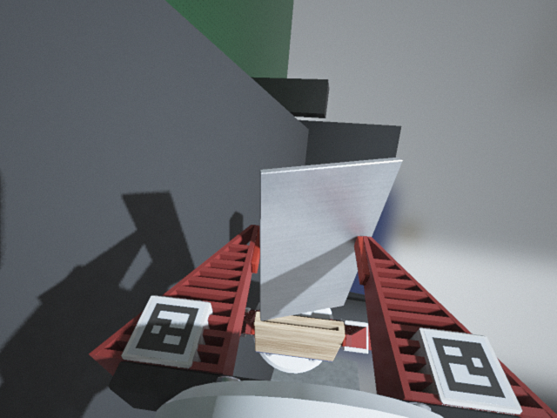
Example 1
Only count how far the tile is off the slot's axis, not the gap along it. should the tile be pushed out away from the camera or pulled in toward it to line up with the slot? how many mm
pushed out away from the camera, 2.9 mm

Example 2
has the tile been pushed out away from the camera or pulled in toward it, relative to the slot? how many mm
pulled in toward the camera, 2.9 mm

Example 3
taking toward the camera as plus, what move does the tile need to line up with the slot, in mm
-2.9 mm

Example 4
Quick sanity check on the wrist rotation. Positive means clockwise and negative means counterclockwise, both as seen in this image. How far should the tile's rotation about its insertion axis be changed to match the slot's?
18°

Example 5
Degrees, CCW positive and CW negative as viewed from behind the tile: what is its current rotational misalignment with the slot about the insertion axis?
18°

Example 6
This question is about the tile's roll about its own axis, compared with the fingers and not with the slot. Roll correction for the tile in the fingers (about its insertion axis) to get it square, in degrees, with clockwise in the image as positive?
18°

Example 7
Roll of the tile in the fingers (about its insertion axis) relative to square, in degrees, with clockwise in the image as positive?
-18°

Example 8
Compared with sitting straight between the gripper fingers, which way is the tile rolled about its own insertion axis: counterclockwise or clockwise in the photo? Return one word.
counterclockwise
